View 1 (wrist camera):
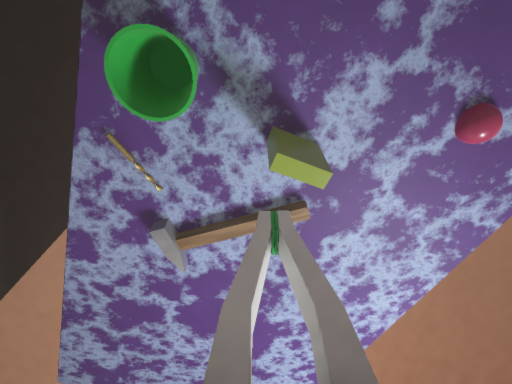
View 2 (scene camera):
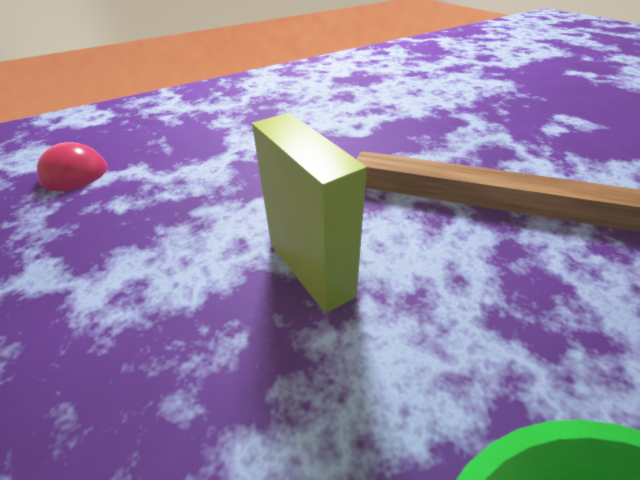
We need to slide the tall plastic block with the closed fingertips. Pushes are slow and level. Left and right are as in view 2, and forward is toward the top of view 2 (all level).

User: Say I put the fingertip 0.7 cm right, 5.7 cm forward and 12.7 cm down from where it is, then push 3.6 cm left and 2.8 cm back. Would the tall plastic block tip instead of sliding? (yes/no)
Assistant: yes
